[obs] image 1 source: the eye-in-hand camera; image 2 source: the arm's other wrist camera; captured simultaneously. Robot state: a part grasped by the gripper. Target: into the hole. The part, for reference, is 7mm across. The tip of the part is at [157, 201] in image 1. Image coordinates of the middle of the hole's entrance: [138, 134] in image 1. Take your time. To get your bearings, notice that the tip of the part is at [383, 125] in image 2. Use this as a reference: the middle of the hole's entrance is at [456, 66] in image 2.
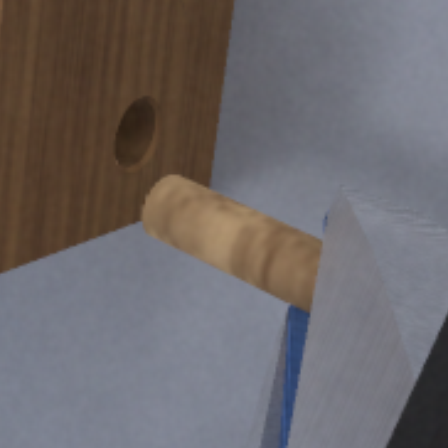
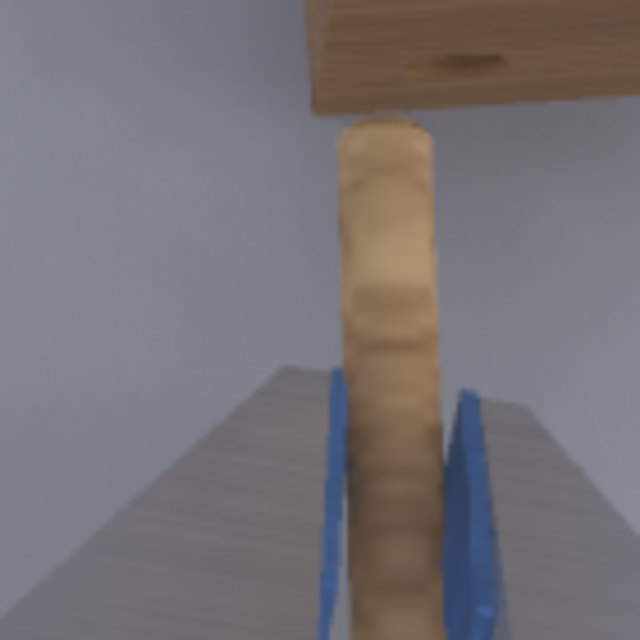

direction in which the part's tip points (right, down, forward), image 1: [-0.80, -0.31, 0.51]
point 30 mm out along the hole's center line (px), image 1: [388, 212]
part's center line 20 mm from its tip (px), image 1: [307, 272]
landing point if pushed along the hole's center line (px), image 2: [378, 67]
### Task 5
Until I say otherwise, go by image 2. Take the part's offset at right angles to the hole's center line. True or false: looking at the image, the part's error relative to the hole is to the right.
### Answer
False
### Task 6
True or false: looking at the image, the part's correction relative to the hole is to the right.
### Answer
True
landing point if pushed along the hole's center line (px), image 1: [123, 190]
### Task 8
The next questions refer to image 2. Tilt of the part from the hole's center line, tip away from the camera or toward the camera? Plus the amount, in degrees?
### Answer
away, 7 deg
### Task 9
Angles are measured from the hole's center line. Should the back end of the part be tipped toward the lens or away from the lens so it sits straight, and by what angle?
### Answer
Away from the lens, 7°
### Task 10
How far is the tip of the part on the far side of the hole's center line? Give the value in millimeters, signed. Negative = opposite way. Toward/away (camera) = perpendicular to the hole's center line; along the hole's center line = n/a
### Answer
-2
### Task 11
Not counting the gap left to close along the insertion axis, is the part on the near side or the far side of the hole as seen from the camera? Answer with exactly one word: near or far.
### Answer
near
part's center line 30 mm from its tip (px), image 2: [396, 532]
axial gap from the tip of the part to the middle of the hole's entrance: 4 mm
